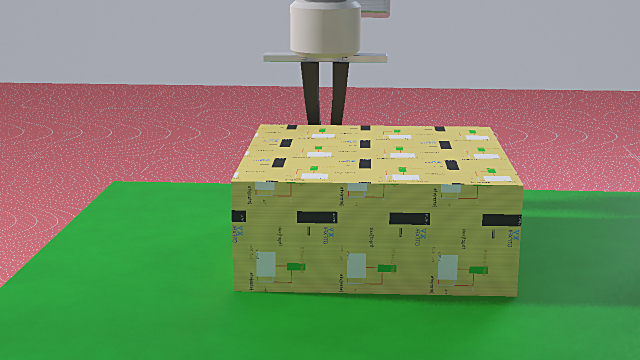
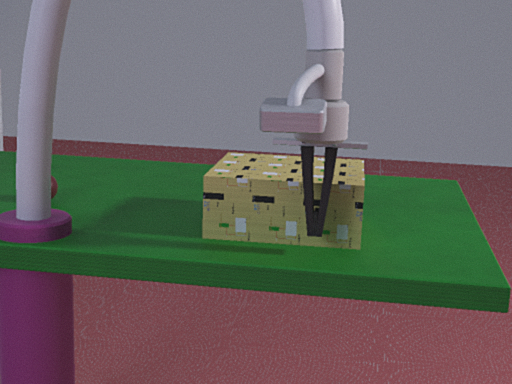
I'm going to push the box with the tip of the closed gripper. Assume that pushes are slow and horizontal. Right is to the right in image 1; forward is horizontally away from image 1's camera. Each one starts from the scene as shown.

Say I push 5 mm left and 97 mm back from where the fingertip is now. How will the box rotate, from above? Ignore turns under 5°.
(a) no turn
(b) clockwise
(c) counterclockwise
c

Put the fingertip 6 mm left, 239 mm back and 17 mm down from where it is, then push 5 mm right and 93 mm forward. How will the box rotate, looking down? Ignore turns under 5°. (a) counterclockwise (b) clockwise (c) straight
b

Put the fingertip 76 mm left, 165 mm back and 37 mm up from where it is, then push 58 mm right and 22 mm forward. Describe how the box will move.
It slides along with almost no turn.
